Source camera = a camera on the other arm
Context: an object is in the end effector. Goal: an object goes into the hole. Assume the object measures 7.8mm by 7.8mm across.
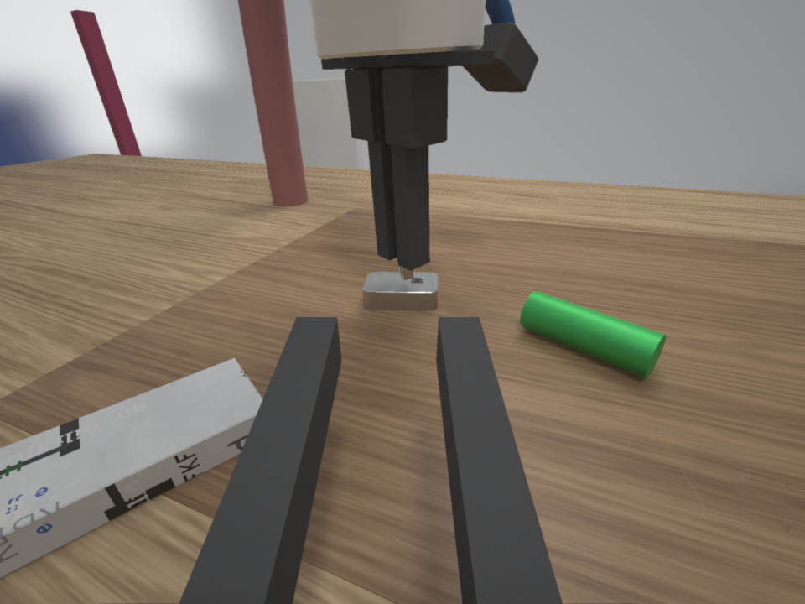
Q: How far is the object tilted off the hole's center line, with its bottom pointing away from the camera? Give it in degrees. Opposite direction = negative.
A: +2.3
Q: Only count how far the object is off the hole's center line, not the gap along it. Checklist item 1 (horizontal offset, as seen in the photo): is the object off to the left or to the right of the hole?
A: Left
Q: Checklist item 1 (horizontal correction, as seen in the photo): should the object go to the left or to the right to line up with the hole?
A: Right
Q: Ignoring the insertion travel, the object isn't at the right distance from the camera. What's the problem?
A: It's too close to the camera.
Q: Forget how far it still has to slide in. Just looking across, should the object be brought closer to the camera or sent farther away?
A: farther away
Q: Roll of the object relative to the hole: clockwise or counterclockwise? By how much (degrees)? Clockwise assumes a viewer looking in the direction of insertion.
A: Can't tell exactly from this view: probably between 6.0° clockwise and 38.0° counterclockwise. A closer look or another angle would help.
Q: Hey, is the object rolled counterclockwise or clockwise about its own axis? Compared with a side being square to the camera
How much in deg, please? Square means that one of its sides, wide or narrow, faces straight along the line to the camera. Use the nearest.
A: Hard to tell from this view: somewhere between 21.0° clockwise and 23.0° counterclockwise. I'd look again from closer, or from another side.
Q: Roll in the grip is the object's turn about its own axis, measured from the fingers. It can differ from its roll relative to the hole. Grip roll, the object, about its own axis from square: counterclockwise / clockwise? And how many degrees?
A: Unclear from this view: probably between 27.0° clockwise and 17.0° counterclockwise. A closer look or another angle would help.
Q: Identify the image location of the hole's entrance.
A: (417, 280)
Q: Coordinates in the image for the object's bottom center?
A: (407, 277)
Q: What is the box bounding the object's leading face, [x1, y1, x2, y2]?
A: [400, 273, 413, 280]
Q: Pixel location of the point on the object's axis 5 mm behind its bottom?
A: (406, 270)
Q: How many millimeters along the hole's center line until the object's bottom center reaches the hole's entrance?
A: 7.1 mm
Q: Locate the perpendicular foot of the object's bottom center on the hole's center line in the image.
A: (417, 271)
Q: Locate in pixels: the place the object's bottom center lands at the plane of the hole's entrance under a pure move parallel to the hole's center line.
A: (407, 285)
